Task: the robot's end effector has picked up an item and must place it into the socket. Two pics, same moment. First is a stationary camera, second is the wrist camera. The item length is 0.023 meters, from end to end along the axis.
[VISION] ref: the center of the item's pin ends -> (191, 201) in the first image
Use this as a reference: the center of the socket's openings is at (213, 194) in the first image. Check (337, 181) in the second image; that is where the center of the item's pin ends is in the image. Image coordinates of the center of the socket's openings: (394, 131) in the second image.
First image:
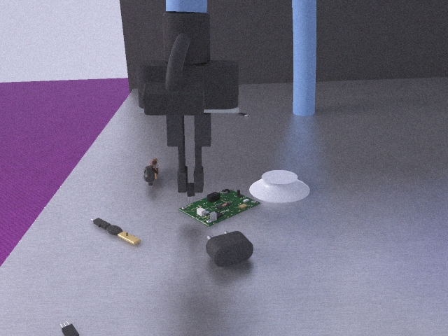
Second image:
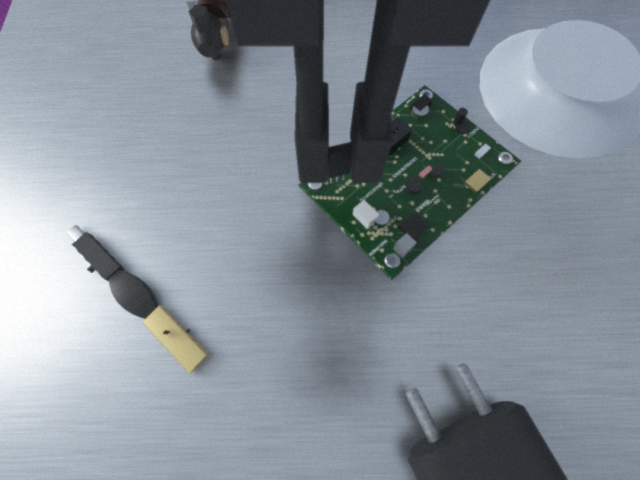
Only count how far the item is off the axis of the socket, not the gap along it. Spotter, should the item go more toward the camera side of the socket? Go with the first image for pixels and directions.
No
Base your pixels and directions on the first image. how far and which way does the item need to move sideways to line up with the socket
27.1 mm right
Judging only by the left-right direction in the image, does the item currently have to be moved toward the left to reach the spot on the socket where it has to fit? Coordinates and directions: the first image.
No
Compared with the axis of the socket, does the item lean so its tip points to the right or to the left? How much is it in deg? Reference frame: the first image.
left, 2°
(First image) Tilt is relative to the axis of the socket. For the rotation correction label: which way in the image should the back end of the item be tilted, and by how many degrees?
Left, 2°
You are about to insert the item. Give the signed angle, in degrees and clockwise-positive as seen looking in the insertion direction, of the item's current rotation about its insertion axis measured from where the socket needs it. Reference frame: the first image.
+26°
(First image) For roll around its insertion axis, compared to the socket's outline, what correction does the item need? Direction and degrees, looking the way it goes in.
Counterclockwise 26°
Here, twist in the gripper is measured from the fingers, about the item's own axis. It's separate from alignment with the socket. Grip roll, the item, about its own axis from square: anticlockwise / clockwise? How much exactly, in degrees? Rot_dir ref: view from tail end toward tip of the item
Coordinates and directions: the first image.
anticlockwise, 15°
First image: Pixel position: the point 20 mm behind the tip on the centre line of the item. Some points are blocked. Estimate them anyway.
(190, 185)
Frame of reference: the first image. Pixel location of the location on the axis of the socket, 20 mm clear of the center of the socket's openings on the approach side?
(212, 179)
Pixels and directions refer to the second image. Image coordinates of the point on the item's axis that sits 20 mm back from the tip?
(339, 152)
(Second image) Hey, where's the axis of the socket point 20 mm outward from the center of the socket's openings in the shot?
(402, 99)
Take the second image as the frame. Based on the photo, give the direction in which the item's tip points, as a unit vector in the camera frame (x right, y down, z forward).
[0.00, 0.34, 0.94]
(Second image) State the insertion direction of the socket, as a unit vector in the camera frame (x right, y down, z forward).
[0.04, 0.33, 0.94]
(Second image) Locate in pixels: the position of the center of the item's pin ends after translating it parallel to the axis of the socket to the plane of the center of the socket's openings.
(337, 186)
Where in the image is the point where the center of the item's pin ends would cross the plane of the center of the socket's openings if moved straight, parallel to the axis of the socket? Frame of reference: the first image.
(191, 204)
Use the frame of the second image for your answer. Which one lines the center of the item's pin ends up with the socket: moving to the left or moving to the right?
right
